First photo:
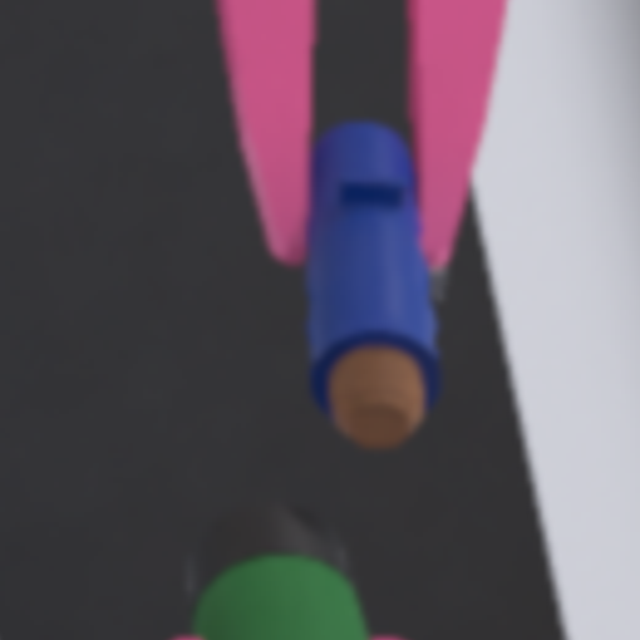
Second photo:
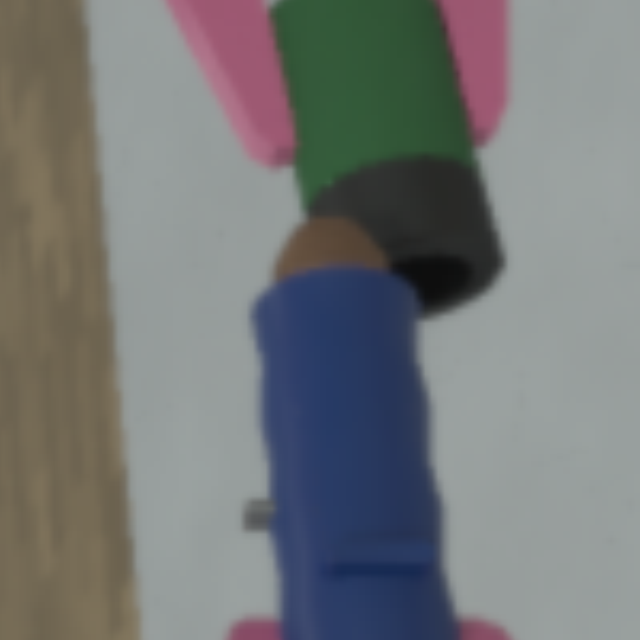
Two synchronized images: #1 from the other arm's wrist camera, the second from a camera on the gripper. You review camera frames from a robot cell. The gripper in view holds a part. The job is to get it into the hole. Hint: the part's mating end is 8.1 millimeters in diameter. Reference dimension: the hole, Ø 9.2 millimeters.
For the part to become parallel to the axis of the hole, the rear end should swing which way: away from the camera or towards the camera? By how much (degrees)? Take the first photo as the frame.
2.7° away

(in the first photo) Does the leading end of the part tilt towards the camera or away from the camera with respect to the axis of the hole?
Away

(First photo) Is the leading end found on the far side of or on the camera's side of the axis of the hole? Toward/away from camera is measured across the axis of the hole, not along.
Camera's side

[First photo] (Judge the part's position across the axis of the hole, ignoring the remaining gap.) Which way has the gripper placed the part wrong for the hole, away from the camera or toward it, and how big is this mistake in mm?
Toward the camera, 10 mm.

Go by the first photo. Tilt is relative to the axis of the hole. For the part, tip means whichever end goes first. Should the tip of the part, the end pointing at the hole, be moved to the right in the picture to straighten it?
Yes

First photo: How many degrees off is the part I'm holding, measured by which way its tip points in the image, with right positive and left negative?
-8.4°
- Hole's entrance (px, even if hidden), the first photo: (264, 564)
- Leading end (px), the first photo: (379, 426)
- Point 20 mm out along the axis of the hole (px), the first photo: (236, 436)
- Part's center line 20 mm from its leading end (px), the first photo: (368, 293)
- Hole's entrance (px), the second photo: (414, 283)
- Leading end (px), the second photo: (326, 238)
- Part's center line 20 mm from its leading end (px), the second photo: (352, 485)
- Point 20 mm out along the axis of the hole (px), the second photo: (474, 523)
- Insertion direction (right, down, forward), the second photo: [-0.12, -0.85, 0.51]
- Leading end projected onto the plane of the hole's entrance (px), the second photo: (319, 208)
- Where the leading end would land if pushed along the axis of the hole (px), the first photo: (384, 442)

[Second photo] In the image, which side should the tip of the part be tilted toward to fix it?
Left

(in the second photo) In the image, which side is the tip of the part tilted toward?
Right
